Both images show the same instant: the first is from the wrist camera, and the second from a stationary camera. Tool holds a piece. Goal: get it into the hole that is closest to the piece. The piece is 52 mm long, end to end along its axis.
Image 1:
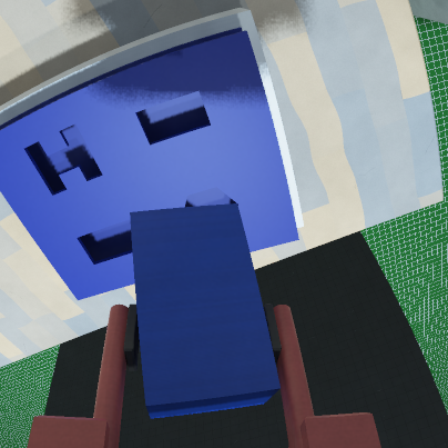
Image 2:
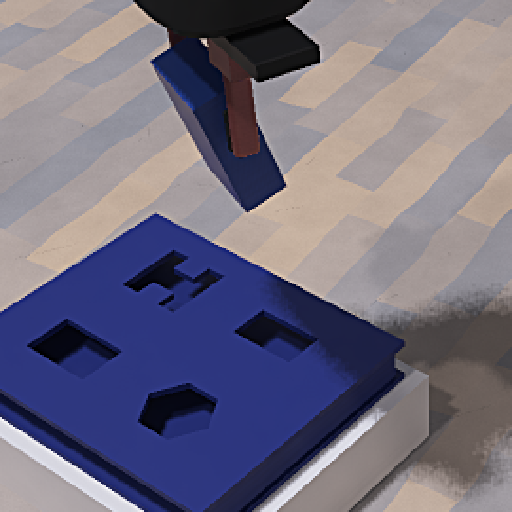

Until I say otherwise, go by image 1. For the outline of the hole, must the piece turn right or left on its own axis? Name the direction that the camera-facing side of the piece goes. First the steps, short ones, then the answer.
Across its tip, its midline runs from [132, 231] to [233, 222]
Matched to the hole, that would run from [136, 240] to [232, 211]
So it's rolled about 20° right
Final answer: left
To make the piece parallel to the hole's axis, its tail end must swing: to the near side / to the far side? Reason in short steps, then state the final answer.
If it were straight, the piece would be seen about 34° from end-on
It's seen about 53° from end-on
Its tail end leans 53 - 34 = 19° to the far side, so its tip points to the near side
Final answer: near side
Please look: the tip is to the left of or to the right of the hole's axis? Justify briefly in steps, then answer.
Tip at [183, 226], hole at [173, 118]
Gap along the axis ≈ 81.6 mm
Pushed straight in, it lands at [182, 130]
Its miss has a component of 9.2 px right
Scale that way ≈ 2.16 px/mm
Offset = 9.2 / 2.16 = 4.3 mm
Final answer: right
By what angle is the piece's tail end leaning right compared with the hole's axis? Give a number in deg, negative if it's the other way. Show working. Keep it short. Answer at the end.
Tip at [183, 226]
50 mm back along its center line: [209, 396]
If it were straight, that would be at [185, 368]
The difference has a component of 28.7 px right
At about 4.55 px/mm, that's 28.7 / 4.55 = 6.3 mm
Its tail end leans asin(6.3 / 50) = 7° that way, so its tip points left
Final answer: 7
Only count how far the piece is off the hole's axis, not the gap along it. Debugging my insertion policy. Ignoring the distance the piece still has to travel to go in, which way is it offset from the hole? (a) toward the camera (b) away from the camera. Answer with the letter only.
b
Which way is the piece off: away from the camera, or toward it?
away
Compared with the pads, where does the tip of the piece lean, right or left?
left
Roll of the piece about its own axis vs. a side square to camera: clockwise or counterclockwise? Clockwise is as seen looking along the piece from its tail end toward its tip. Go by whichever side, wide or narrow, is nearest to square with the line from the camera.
clockwise
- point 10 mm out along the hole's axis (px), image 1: [173, 125]
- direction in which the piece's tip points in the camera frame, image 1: [-0.13, -0.90, 0.41]
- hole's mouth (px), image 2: [275, 335]
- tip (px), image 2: [246, 175]
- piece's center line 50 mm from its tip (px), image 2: [195, 76]
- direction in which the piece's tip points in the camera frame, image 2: [0.19, 0.45, 0.87]
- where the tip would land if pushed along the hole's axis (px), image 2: [266, 346]
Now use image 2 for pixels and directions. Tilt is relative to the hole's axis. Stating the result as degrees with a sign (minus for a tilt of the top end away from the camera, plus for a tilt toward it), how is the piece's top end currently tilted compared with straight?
+14°
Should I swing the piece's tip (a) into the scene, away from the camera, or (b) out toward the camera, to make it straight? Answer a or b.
b
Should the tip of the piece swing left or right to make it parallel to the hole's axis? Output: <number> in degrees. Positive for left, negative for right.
14
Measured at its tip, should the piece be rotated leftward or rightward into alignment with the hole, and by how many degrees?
Leftward, 14°
